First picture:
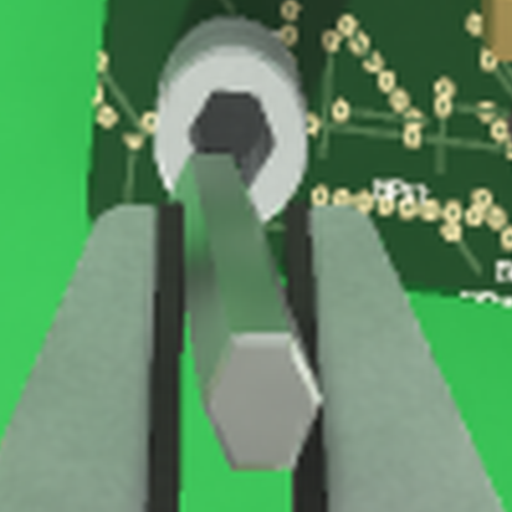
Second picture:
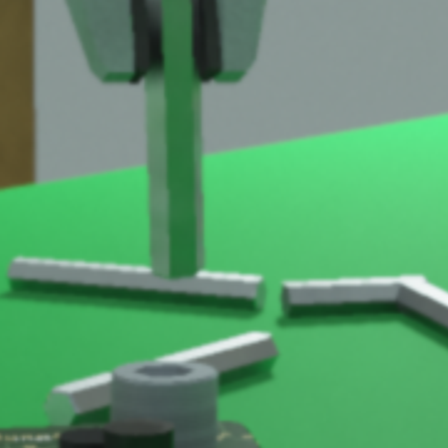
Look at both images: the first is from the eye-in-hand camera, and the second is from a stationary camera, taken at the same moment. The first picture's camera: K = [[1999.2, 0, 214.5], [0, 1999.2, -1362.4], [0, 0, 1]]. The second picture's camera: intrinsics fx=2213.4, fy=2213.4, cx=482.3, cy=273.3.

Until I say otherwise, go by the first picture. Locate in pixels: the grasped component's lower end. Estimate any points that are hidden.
(209, 199)

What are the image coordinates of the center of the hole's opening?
(231, 138)

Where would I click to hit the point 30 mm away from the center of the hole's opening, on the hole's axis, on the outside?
(234, 281)

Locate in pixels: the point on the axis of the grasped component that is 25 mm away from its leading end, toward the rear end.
(230, 279)

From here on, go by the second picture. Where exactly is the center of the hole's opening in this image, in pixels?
(164, 370)

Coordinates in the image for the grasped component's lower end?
(177, 273)

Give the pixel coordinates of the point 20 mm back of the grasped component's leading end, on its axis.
(173, 113)

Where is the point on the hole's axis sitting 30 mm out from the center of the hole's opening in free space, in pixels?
(164, 127)

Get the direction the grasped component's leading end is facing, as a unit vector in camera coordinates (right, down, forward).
[-0.02, 0.96, 0.30]

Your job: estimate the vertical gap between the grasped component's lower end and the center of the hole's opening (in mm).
12.0

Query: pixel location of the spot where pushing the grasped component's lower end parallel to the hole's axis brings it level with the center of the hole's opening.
(177, 369)

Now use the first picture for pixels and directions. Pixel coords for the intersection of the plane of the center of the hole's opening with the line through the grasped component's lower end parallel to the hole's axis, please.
(210, 147)

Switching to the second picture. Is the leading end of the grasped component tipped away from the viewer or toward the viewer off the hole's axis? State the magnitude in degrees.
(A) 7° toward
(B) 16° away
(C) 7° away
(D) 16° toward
C

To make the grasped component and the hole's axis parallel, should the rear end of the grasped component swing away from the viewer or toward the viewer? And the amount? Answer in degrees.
7° away

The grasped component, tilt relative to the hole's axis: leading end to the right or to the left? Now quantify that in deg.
2° right

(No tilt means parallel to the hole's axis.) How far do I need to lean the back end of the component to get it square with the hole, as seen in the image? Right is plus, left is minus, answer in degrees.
2°

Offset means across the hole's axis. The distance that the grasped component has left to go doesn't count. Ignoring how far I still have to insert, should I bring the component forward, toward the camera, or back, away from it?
I should bring it forward.

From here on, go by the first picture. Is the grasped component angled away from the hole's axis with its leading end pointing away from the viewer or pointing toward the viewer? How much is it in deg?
7° away
